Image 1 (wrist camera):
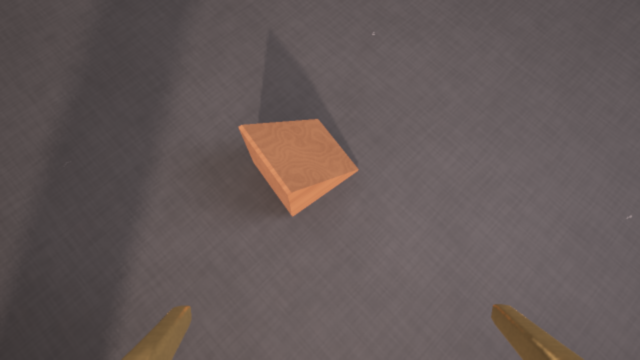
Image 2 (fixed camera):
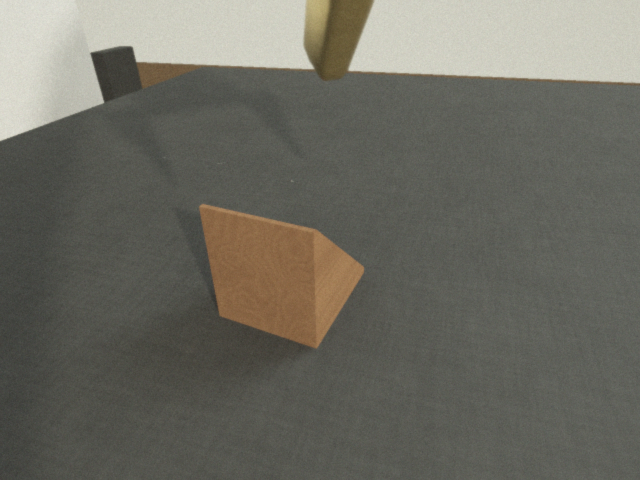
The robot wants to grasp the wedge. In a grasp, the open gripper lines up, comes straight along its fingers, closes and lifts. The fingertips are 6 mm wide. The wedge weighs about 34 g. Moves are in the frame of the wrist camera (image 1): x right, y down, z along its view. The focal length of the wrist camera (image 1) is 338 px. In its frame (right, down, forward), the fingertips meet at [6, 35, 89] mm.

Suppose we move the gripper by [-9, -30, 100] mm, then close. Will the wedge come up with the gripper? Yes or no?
No

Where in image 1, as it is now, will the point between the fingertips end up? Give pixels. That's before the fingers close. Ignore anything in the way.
[315, 188]

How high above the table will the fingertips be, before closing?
18 mm
